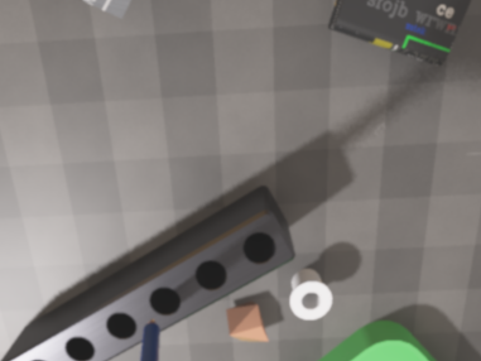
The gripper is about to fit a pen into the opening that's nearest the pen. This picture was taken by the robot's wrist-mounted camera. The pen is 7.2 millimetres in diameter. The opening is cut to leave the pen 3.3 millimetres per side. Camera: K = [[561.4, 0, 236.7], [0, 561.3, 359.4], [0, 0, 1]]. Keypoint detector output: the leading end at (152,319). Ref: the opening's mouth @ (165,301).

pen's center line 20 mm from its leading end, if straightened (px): (146,340)
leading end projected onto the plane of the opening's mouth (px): (154,314)

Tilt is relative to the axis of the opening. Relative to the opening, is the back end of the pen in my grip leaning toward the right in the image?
Yes

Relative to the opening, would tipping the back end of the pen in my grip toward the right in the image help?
No
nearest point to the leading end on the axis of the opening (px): (163,306)
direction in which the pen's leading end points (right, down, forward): [-0.10, -0.46, 0.88]

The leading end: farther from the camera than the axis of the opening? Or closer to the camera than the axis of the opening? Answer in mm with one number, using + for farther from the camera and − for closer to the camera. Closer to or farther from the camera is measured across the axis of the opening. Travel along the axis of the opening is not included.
8

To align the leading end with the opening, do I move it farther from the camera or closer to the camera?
closer
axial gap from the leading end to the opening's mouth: 5 mm

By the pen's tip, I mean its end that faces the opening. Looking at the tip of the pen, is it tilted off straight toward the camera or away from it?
Away
